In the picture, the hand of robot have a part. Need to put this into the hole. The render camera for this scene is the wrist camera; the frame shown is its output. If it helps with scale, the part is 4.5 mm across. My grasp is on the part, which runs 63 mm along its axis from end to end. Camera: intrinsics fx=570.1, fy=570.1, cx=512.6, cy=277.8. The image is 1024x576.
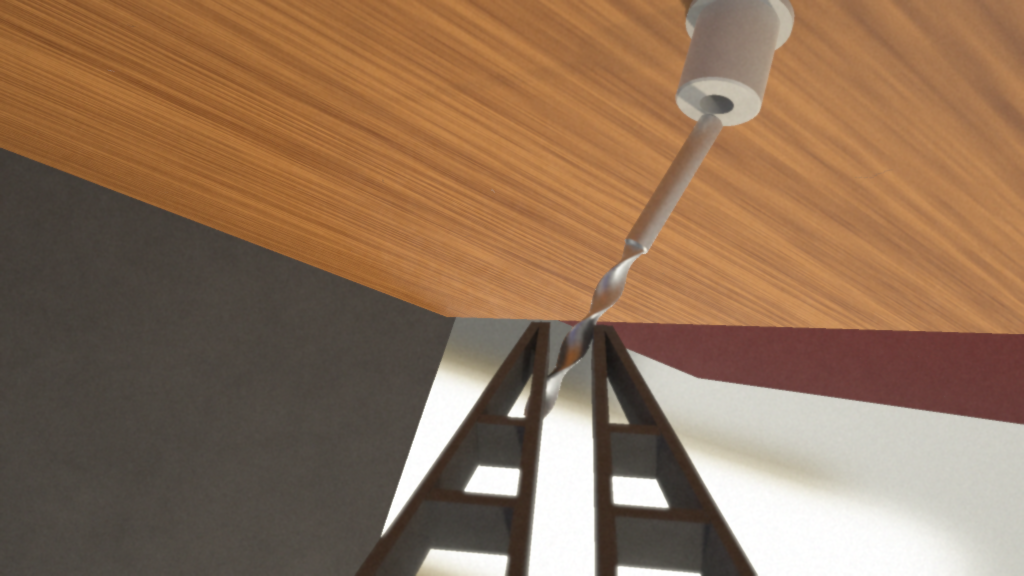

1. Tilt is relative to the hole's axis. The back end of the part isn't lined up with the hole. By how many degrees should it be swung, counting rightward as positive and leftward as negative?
+15°

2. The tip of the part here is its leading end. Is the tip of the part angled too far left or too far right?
Too far right

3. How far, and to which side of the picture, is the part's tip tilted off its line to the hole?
15° to the right

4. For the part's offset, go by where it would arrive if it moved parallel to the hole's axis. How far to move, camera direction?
2.7 mm toward the camera.

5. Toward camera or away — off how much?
2.7 mm away from the camera.

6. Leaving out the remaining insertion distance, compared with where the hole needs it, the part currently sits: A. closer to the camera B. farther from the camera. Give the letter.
B
